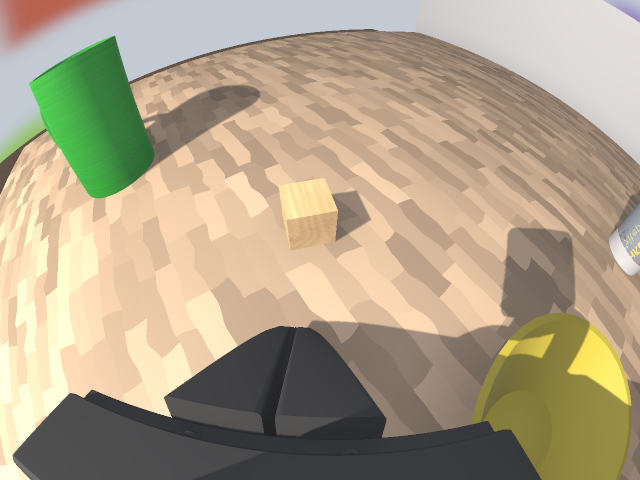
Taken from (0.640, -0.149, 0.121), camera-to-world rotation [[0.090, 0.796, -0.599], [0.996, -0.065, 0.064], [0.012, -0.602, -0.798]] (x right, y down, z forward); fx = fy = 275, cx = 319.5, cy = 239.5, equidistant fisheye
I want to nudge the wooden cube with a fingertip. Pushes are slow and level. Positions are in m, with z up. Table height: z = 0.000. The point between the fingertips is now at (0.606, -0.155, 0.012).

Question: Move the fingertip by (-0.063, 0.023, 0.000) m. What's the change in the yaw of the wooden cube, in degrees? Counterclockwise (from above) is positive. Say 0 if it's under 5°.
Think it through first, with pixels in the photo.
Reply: The push goes from (294, 335) to (333, 216).
In the photo, it goes mostly up.
The center of mass is at (307, 214).
The push's line passes right of the center of mass.
Pushing up, right of the center of mass, turns it counterclockwise.
Answer: 34
